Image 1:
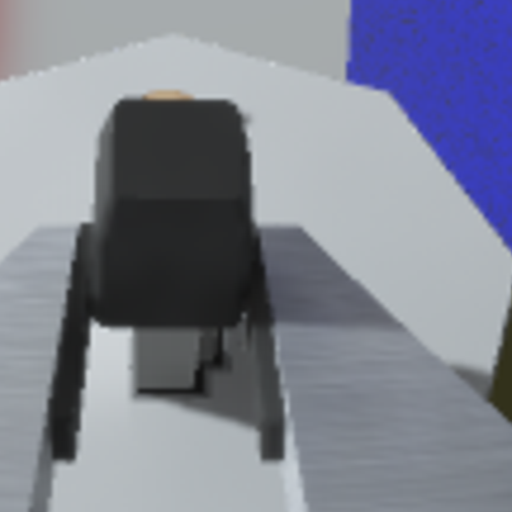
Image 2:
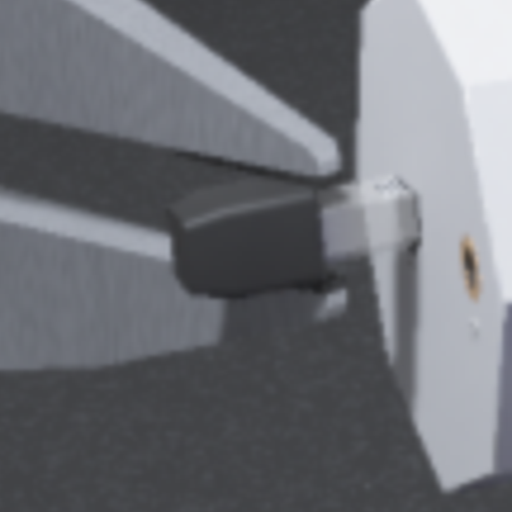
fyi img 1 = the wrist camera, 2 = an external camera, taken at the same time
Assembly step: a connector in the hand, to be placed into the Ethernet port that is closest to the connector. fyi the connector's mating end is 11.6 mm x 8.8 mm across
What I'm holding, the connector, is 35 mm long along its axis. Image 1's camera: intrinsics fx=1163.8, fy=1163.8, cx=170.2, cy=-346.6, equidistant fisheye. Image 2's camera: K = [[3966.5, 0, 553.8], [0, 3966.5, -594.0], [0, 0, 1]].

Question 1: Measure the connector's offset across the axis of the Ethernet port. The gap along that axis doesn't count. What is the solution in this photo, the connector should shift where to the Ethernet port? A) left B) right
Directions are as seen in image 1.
B
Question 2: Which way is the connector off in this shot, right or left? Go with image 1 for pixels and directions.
It's off to the left.
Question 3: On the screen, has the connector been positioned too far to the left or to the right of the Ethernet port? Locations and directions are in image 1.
It has been positioned too far to the left.
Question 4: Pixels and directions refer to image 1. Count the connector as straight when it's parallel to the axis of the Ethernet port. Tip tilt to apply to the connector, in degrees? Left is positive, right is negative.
-2°
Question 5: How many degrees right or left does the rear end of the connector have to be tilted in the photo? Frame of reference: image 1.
2° left.
